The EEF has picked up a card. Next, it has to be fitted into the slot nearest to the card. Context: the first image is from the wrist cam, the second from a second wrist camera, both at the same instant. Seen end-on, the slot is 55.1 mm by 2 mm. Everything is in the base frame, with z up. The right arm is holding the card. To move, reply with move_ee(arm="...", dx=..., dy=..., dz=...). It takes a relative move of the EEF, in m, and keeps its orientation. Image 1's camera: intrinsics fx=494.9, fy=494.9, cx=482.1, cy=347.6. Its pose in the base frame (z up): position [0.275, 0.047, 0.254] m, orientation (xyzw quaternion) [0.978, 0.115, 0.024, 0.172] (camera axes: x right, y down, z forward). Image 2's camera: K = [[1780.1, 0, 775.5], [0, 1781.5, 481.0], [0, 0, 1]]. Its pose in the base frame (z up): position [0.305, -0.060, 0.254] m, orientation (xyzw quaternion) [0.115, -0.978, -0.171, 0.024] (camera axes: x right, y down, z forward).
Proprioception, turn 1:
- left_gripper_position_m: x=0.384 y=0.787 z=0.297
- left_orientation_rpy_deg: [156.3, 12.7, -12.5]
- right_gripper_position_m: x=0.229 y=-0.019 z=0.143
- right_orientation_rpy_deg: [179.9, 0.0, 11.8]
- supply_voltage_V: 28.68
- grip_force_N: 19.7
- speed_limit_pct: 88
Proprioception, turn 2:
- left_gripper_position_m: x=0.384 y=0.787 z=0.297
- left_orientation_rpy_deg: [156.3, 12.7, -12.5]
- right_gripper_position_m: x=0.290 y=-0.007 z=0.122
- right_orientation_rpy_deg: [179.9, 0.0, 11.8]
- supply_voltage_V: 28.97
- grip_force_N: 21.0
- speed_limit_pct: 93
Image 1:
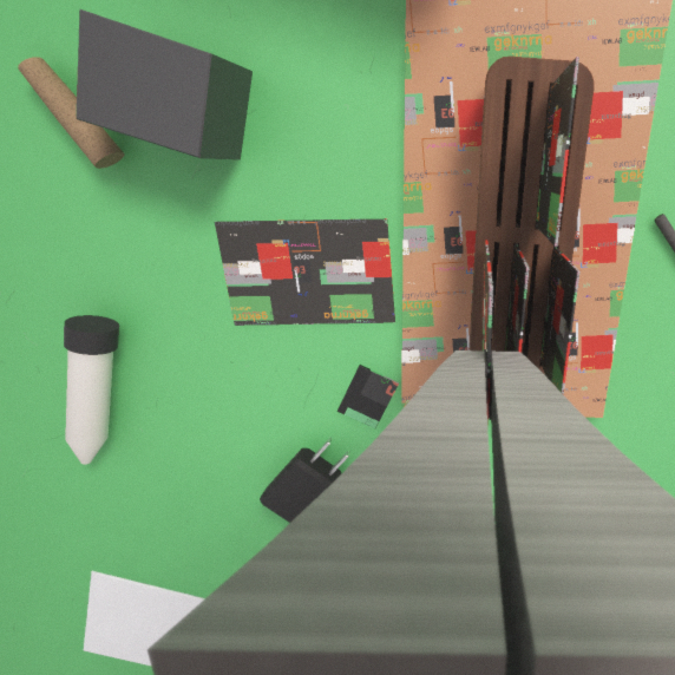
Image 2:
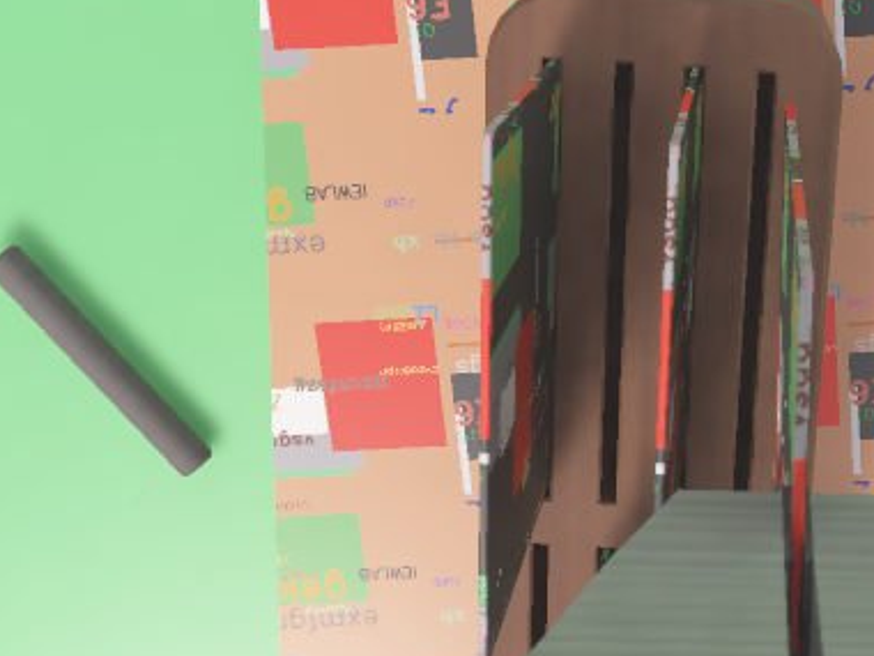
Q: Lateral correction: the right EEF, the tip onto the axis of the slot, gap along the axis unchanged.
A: move_ee(arm="right", dx=0.004, dy=-0.001, dz=0.000)

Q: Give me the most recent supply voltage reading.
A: 28.97 V

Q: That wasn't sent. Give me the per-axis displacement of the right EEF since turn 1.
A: x=0.061 y=0.012 z=-0.021

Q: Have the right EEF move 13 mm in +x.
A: move_ee(arm="right", dx=0.013, dy=0.000, dz=0.000)
